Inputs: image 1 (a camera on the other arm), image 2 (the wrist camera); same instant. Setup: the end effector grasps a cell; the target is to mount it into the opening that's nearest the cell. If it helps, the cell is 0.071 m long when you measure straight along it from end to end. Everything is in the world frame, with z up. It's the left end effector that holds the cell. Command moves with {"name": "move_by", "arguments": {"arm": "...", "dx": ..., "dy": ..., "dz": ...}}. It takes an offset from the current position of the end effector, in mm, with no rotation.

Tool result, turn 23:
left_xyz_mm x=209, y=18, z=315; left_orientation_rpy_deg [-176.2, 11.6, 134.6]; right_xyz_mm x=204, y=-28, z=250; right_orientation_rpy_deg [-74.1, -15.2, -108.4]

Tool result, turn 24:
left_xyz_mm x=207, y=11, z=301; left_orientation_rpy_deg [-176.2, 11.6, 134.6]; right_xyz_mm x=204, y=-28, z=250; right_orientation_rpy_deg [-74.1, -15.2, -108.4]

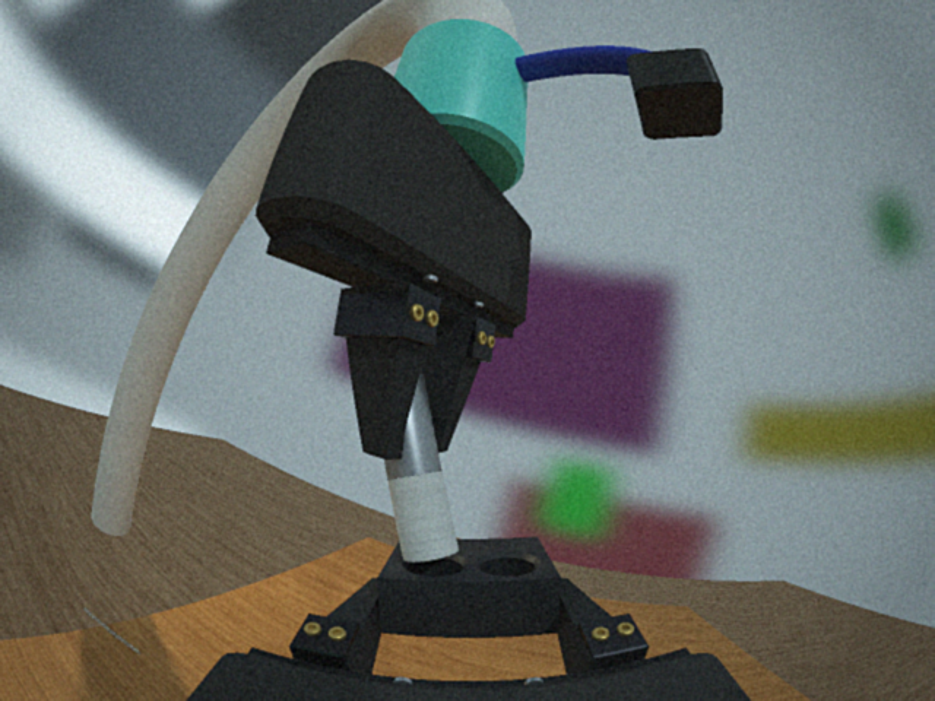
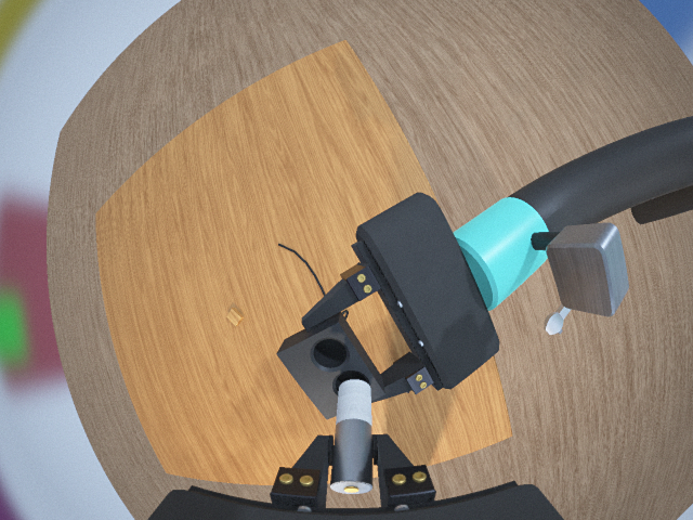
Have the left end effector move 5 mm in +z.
{"name": "move_by", "arguments": {"arm": "left", "dx": 0, "dy": 0, "dz": 5}}
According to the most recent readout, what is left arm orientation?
[-176.2, 11.6, 134.6]
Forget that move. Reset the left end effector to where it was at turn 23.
{"name": "move_by", "arguments": {"arm": "left", "dx": 2, "dy": 7, "dz": 14}}
